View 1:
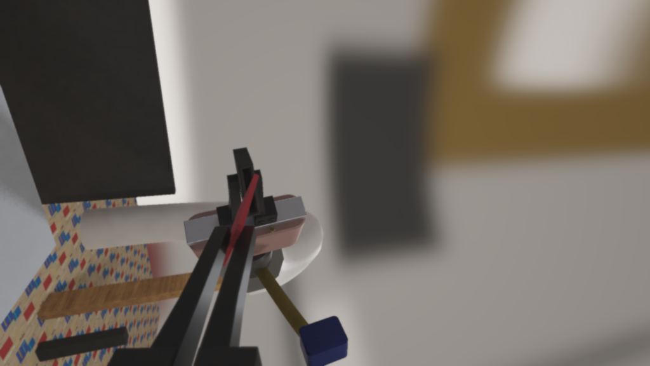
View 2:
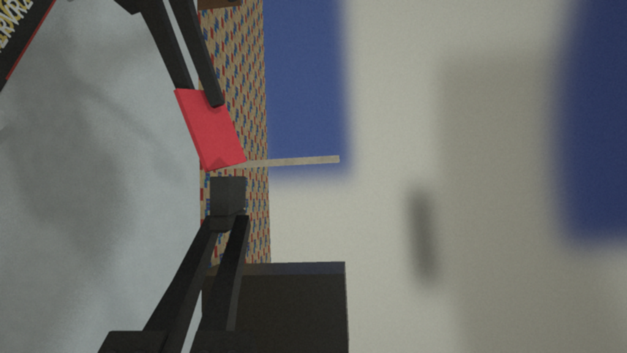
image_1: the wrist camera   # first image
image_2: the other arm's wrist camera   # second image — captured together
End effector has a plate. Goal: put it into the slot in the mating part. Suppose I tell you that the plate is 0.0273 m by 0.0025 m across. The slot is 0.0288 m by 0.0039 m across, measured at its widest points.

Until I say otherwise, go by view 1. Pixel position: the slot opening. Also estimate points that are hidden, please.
[250, 192]
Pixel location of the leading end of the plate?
[247, 193]
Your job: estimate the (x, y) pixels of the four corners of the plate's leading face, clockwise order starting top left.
[254, 173], [259, 175], [241, 212], [237, 211]
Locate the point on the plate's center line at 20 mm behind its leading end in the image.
[239, 218]
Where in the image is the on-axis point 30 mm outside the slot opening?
[260, 224]
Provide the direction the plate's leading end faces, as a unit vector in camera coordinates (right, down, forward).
[-0.01, -0.56, 0.83]
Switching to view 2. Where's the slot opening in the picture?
[229, 176]
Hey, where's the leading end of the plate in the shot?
[227, 166]
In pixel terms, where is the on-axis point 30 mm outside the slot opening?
[229, 112]
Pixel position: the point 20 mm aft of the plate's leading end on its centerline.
[212, 126]
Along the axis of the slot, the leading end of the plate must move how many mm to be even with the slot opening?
4.7 mm
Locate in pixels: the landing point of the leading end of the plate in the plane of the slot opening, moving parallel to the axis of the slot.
[227, 176]
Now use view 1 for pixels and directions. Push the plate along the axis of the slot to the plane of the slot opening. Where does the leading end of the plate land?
[246, 189]
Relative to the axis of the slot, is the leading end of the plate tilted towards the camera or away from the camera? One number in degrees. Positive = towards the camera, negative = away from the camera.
0
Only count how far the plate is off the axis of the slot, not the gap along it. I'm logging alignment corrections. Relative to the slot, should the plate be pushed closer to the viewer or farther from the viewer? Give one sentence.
It should be pushed farther from the viewer.
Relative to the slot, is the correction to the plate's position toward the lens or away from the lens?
Away from the lens
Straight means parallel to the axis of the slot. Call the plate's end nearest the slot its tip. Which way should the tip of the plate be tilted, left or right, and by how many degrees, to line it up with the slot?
Left, 20 degrees
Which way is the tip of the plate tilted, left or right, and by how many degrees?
Right, 20 degrees
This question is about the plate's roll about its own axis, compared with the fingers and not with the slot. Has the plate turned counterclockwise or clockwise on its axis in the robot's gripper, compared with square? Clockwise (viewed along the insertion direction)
clockwise
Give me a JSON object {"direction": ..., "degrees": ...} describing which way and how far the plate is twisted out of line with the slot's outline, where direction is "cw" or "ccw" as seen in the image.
{"direction": "cw", "degrees": 27}
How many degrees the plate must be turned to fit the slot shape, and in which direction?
27° counterclockwise
